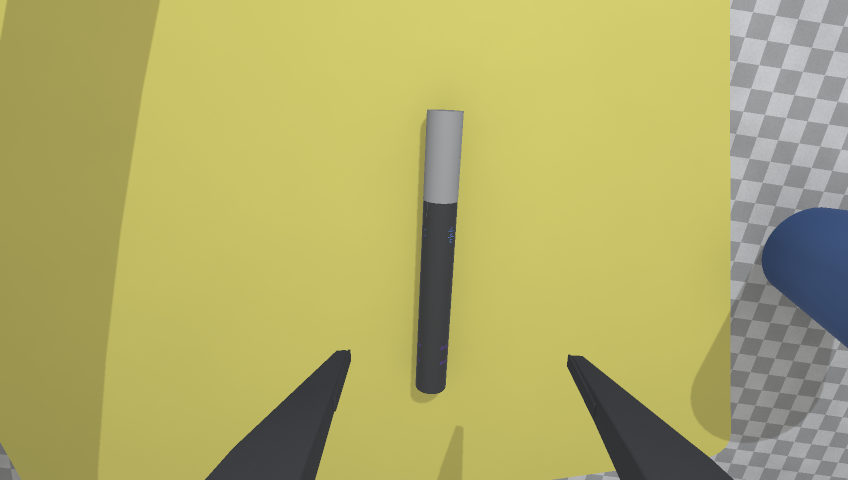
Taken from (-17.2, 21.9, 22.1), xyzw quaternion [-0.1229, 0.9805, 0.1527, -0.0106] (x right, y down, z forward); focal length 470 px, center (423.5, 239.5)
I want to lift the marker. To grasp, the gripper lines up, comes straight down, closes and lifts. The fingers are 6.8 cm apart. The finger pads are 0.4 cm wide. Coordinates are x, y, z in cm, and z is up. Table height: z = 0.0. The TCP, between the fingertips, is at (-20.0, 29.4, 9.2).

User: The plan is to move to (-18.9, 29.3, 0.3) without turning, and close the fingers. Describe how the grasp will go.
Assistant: It's held firmly, and lifts cleanly.
